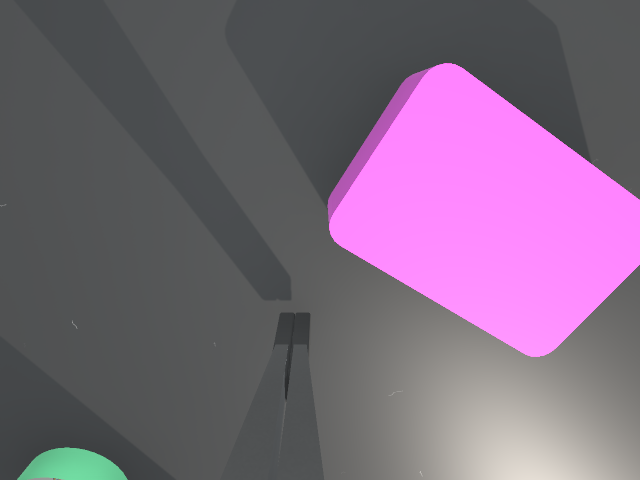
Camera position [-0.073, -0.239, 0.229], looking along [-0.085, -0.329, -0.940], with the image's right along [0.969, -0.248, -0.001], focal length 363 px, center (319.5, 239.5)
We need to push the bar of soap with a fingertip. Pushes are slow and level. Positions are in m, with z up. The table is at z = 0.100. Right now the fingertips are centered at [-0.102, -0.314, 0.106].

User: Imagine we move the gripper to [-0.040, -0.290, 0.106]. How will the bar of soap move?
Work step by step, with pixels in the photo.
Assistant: The push goes from [295, 323] to [444, 231].
In the photo, it goes mostly right.
The center of mass is at [479, 218]. Projected to the push's height, it's at [471, 212].
The push's line passes through the center of mass.
Pushing right, through the center of mass, slides it with almost no turn.
Answer: It slides along with almost no turn.

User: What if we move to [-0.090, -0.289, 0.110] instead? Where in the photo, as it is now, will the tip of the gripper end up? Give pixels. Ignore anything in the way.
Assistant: [307, 266]
